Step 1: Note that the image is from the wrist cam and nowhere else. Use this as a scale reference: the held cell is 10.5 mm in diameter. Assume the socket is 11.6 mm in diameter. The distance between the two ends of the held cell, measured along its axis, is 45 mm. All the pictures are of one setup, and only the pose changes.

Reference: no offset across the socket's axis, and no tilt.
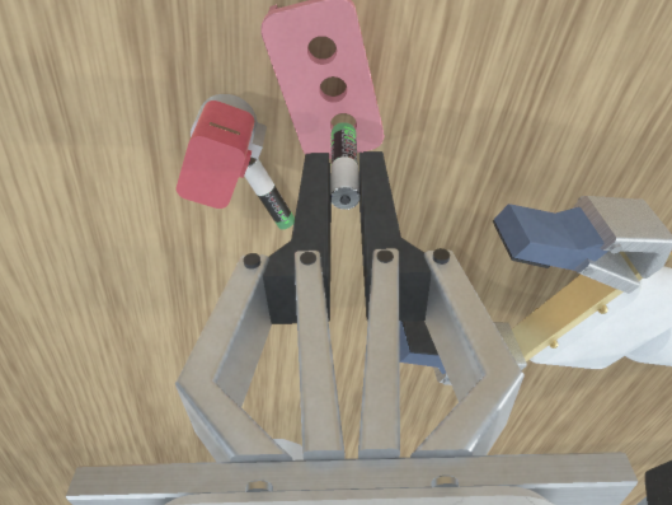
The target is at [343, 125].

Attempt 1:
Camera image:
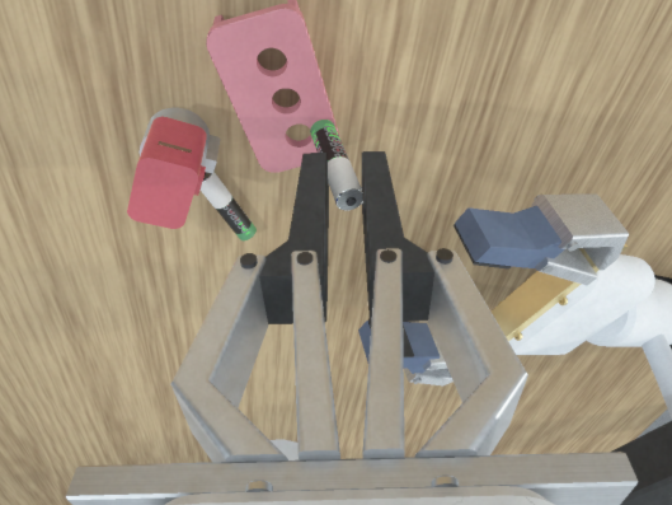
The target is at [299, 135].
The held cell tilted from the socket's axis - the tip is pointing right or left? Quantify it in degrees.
left, 9°
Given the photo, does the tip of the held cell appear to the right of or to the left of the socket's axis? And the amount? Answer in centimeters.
right, 0.99 cm
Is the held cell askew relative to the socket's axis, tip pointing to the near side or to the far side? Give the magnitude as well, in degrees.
near side, 3°
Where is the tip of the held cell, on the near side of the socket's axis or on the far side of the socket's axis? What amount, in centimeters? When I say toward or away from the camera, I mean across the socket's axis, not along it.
near side, 0.31 cm
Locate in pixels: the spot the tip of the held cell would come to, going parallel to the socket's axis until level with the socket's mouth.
[322, 127]
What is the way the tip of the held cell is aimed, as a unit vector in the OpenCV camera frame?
[-0.26, -0.66, 0.71]
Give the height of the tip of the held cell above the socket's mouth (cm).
0.15 cm

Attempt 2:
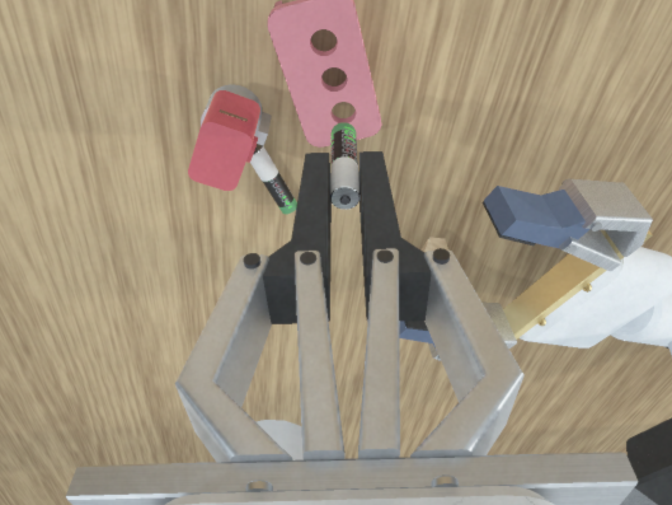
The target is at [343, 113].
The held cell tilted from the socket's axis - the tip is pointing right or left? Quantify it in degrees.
0°
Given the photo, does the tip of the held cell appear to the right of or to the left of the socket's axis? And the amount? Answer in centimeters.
left, 0.02 cm
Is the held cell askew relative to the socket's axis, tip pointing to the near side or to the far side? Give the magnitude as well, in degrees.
0°
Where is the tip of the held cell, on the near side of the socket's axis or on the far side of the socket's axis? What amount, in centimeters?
near side, 0.35 cm
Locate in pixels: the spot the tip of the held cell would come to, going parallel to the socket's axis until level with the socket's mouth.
[342, 106]
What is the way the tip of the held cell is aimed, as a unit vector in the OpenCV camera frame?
[-0.02, -0.62, 0.78]
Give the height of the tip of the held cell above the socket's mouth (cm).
2.33 cm

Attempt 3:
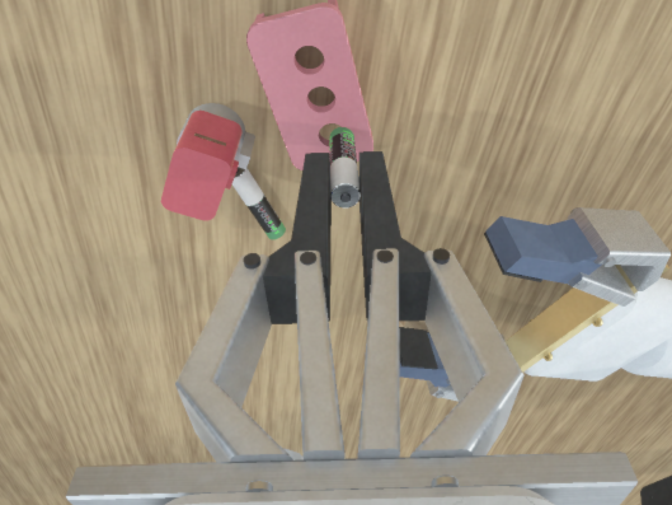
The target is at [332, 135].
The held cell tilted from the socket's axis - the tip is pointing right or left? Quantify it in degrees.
left, 1°
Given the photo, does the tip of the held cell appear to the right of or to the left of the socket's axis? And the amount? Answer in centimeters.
right, 0.41 cm
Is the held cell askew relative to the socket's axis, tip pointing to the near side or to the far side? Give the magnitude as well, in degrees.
far side, 4°
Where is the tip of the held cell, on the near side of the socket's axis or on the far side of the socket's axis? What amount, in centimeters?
far side, 0.09 cm
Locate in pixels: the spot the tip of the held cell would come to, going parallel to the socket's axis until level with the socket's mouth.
[341, 137]
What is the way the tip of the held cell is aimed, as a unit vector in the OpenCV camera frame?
[-0.04, -0.56, 0.83]
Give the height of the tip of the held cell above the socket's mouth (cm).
0.05 cm

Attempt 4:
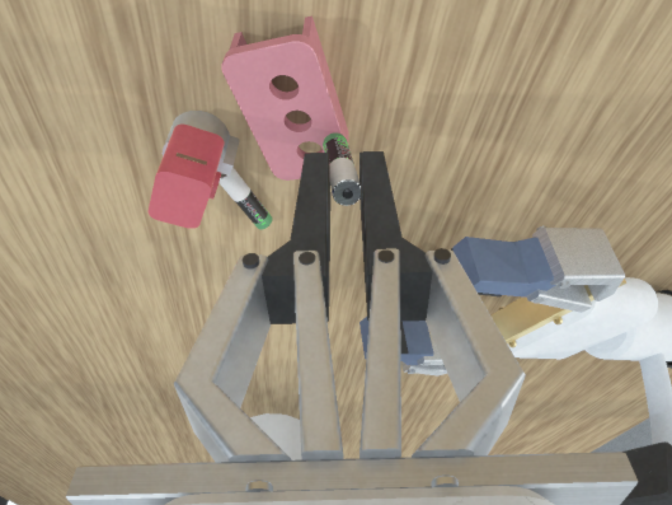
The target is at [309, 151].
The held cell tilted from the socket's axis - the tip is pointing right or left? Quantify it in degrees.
left, 6°
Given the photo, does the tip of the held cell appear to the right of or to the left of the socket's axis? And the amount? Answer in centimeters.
right, 1.05 cm
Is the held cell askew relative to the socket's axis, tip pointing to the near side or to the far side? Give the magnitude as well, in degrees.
far side, 20°
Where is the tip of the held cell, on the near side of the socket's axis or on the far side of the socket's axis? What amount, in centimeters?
near side, 0.71 cm
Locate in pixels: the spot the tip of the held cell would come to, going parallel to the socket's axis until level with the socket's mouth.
[335, 141]
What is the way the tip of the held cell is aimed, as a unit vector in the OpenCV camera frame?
[-0.12, -0.48, 0.87]
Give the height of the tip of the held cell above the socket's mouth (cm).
0.18 cm

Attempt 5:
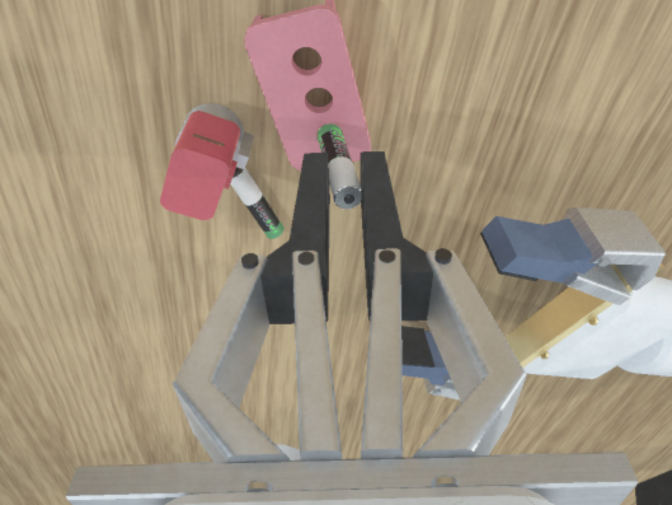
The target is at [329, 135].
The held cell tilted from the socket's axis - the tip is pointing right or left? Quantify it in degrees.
left, 9°
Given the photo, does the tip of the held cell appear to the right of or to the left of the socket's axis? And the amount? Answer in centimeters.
left, 0.02 cm
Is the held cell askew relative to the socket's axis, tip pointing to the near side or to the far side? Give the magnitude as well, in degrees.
far side, 1°
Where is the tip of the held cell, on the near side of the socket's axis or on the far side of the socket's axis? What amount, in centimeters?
near side, 0.21 cm
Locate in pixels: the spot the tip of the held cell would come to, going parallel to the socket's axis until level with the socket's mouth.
[329, 131]
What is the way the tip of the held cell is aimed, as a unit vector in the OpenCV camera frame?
[-0.18, -0.60, 0.78]
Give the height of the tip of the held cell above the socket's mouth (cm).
0.22 cm

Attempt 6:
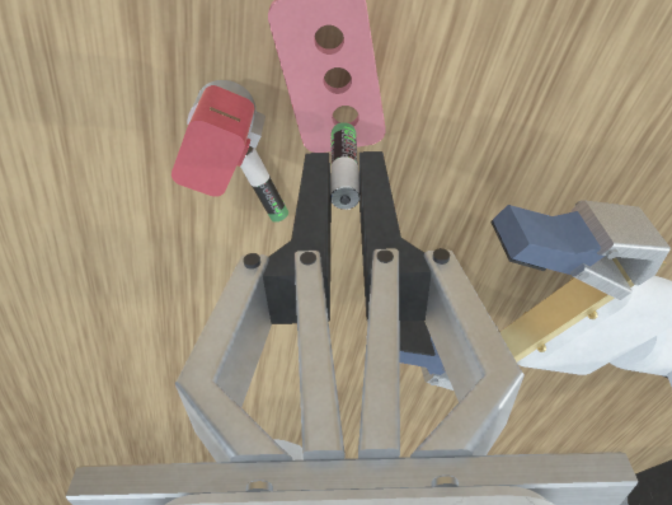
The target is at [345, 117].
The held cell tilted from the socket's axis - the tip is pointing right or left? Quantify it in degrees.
0°
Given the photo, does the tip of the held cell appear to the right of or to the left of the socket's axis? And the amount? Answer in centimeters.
left, 0.10 cm
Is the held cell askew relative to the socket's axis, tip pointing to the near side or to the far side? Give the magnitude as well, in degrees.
0°
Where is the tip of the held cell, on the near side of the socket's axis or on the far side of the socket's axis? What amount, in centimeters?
far side, 0.41 cm
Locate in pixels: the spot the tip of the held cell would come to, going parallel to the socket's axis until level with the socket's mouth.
[343, 126]
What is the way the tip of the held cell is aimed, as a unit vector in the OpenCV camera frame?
[-0.02, -0.62, 0.78]
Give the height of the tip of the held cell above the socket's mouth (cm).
0.57 cm

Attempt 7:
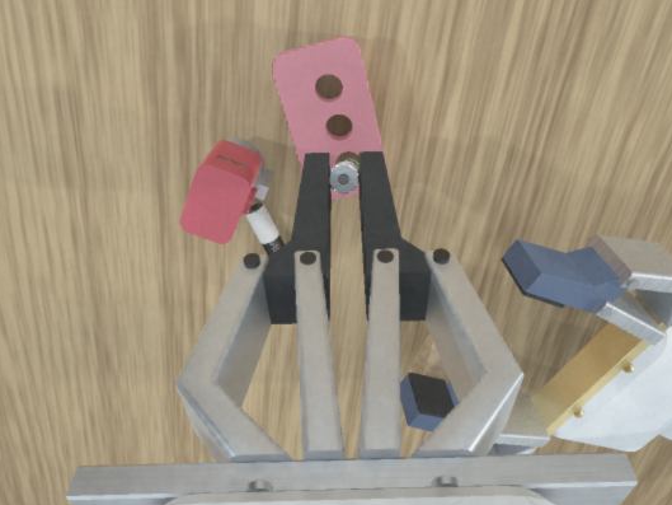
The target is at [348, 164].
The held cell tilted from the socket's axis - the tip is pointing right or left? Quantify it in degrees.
right, 2°
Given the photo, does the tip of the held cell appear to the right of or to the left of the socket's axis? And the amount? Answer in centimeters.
right, 0.01 cm
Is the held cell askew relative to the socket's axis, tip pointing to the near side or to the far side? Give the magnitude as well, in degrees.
far side, 19°
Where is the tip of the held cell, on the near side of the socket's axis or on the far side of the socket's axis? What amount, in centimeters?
far side, 0.15 cm
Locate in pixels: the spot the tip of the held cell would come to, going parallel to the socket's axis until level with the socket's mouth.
[348, 167]
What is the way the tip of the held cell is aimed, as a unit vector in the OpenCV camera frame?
[0.04, -0.12, 0.99]
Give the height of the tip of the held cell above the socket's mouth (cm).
0.36 cm
